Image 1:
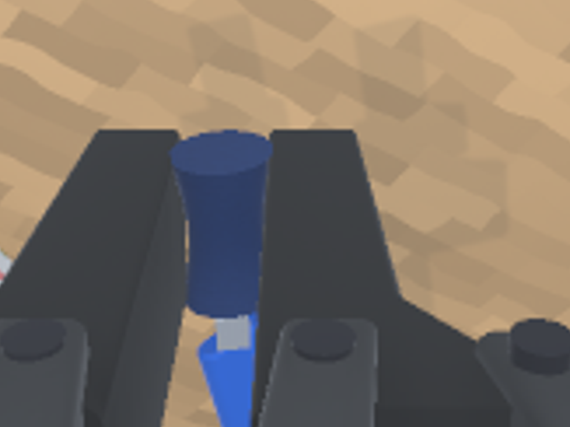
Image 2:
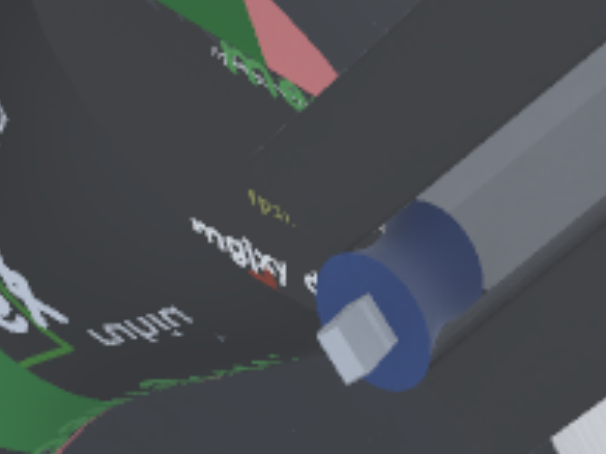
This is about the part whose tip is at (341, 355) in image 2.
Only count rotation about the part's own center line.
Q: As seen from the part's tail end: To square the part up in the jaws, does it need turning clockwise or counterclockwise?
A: Clockwise

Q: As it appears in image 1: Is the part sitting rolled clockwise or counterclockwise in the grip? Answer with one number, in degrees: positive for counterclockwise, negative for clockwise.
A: 8
